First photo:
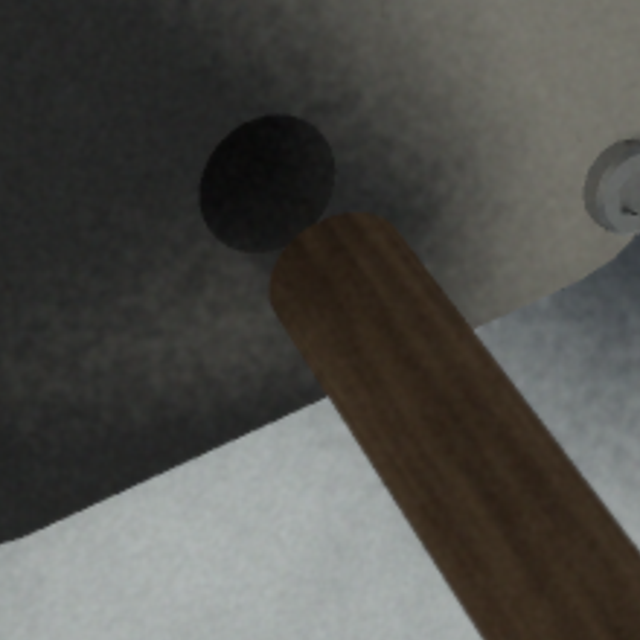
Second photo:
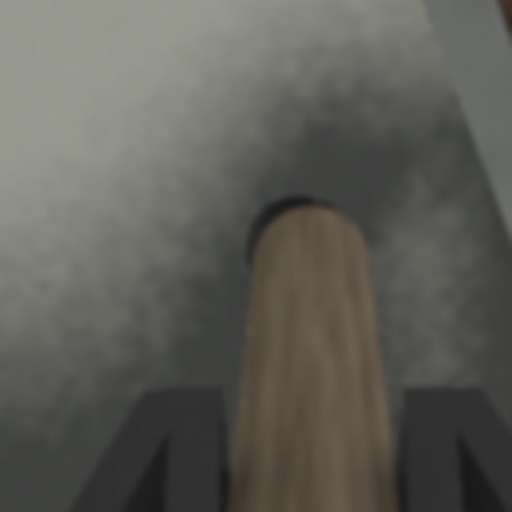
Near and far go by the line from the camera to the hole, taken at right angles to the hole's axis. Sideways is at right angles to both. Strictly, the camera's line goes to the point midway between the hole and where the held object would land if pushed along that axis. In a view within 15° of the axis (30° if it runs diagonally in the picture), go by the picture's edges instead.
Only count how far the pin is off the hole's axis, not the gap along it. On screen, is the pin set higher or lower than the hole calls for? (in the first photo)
lower

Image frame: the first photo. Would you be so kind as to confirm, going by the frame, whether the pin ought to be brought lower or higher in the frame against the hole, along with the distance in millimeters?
Higher, 1.7 mm

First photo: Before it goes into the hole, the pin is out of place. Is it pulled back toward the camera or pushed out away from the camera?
Pushed out

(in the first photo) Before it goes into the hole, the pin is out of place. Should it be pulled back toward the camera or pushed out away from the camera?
Pulled back

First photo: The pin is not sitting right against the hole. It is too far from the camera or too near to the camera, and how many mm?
Too far from the camera, by 2.4 mm.

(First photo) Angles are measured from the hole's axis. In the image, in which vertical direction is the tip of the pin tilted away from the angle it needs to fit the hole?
Up
